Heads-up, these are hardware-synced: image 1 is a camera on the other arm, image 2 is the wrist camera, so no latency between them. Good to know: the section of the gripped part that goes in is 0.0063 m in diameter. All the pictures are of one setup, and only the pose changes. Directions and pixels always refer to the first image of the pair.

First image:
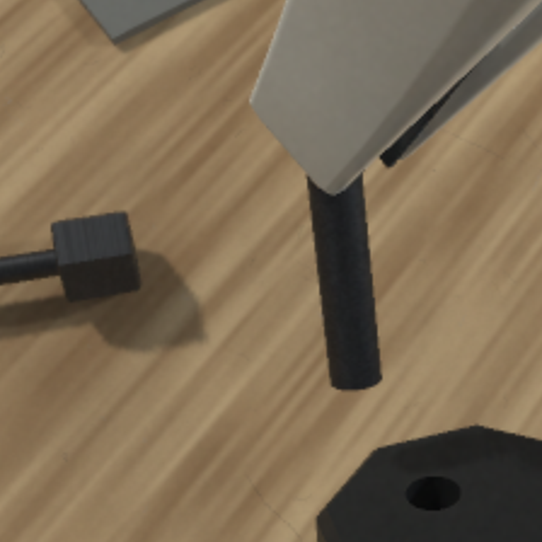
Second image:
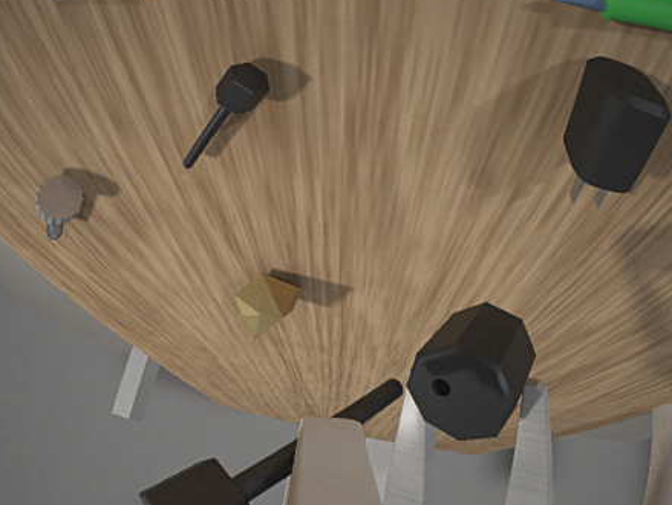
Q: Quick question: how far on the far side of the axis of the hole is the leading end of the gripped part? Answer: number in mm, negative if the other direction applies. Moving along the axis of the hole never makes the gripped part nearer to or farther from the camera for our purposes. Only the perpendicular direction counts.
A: +6.9
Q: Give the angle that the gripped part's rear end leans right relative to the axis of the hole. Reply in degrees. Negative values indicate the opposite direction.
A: -2
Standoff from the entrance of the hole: 12.3 mm

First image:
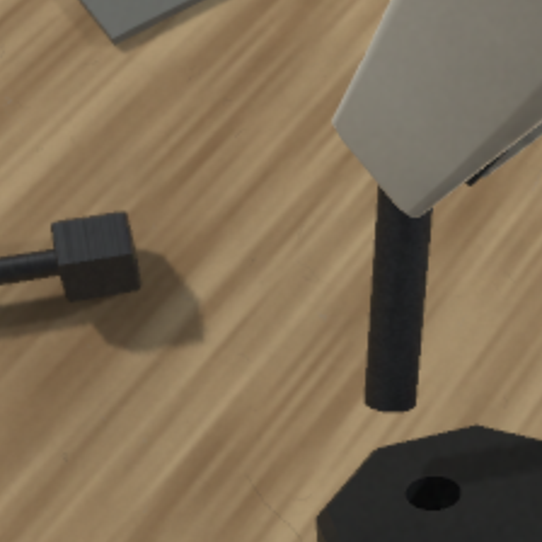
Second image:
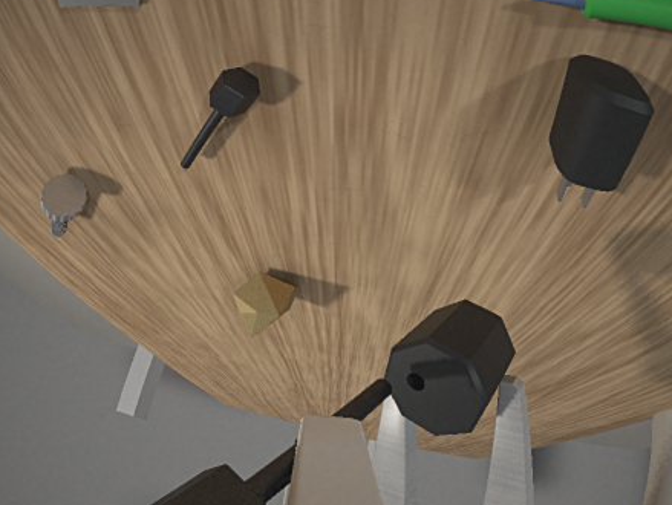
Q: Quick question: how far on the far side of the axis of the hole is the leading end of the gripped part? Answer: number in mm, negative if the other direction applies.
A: +3.9
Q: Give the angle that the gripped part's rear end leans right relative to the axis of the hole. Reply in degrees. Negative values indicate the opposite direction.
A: +6
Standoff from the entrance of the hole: 10.9 mm

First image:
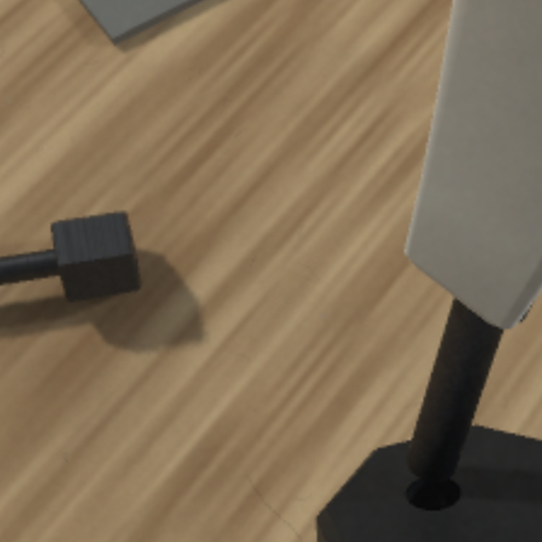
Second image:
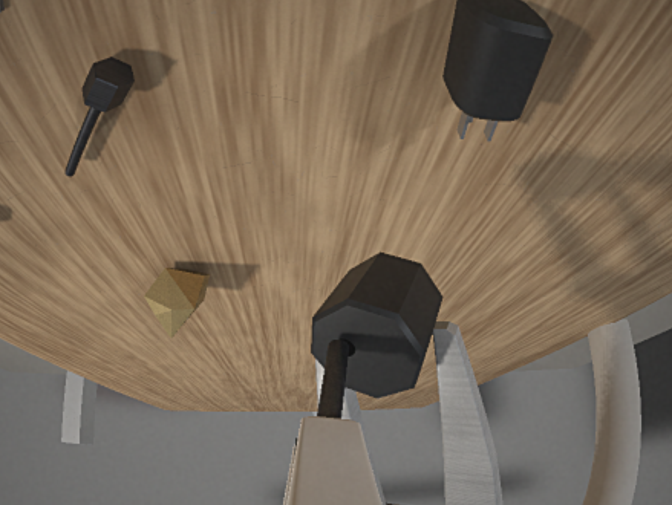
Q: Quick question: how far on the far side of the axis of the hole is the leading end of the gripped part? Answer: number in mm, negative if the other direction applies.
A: +2.4
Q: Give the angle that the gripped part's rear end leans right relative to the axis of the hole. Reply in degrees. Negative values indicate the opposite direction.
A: +14
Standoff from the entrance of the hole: 2.7 mm

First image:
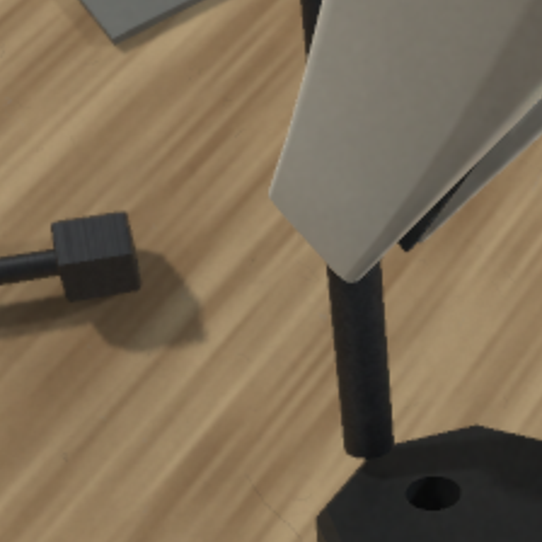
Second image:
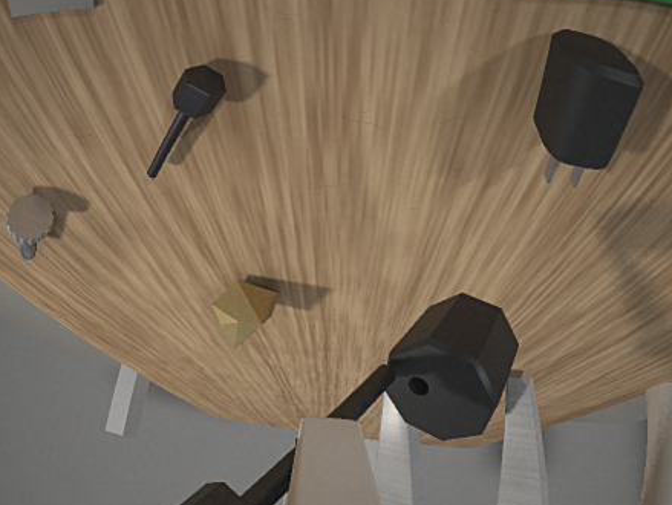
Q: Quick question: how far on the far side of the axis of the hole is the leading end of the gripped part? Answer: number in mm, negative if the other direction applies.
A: +6.4
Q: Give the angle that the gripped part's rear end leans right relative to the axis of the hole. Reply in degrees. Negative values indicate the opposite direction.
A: -1
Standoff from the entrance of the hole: 3.0 mm

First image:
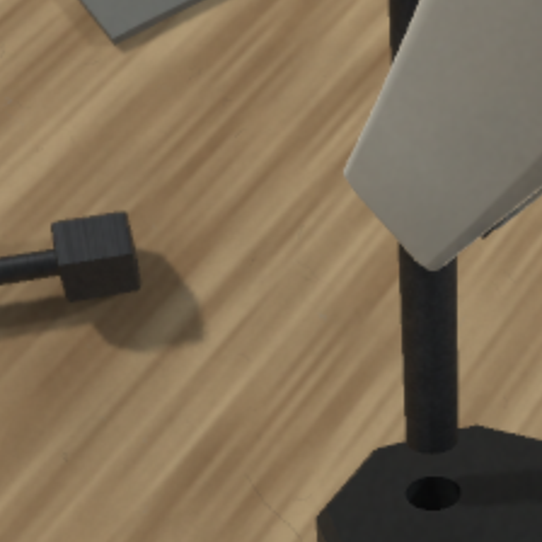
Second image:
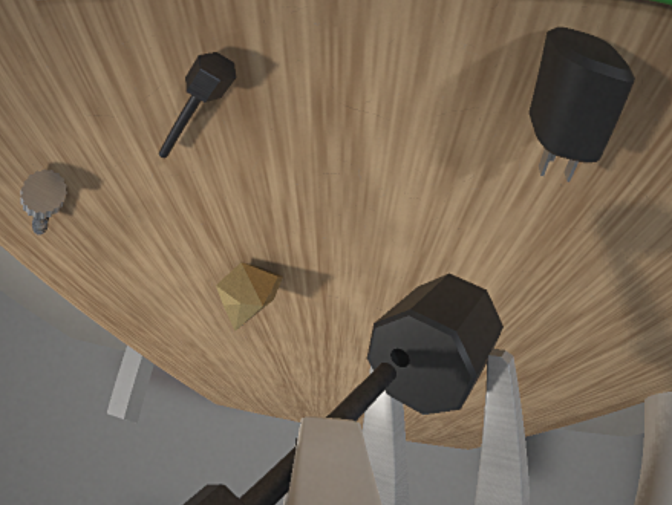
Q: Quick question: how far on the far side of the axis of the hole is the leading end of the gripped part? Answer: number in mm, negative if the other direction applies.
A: 0.0
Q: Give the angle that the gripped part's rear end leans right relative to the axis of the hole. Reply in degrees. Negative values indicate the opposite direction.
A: 0
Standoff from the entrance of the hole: 8.0 mm
